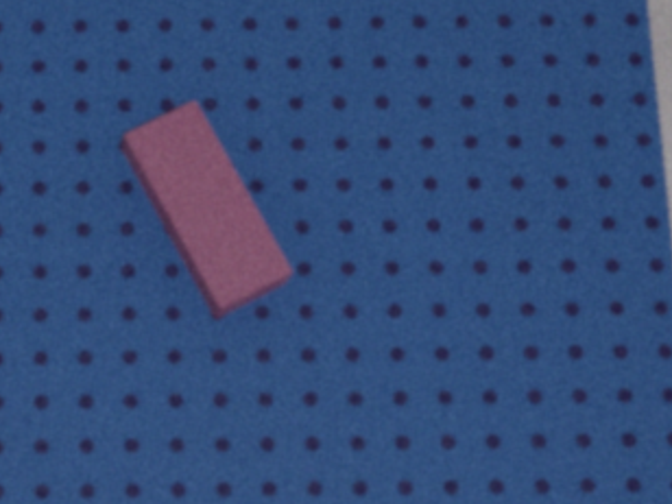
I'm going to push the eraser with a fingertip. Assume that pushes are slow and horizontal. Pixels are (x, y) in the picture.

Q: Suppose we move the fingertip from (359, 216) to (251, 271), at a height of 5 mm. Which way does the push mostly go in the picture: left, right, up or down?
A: left

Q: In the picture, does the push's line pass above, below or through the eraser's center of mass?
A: Below it

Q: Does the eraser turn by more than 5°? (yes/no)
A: yes
